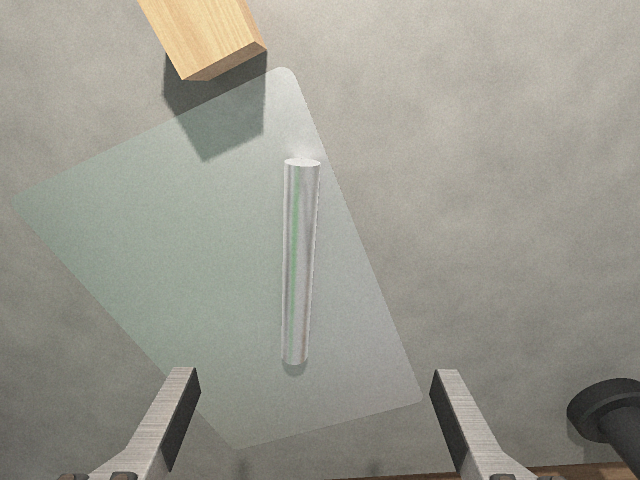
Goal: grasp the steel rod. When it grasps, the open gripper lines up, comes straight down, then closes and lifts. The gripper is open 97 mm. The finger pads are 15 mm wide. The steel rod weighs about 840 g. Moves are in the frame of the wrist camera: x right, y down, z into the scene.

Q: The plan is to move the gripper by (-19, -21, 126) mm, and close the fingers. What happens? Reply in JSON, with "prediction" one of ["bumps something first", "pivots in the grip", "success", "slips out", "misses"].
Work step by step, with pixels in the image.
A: Open fingertips: (235, 285) and (354, 286)
Their height above the table: 33 mm
Way in: clear.
Between the pads: nothing. They close 7 mm short of it.
Answer: {"prediction": "misses"}

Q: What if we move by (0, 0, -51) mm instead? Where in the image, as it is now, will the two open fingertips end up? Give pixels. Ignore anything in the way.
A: (119, 471) and (503, 473)

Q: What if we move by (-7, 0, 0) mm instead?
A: (181, 380) and (414, 381)
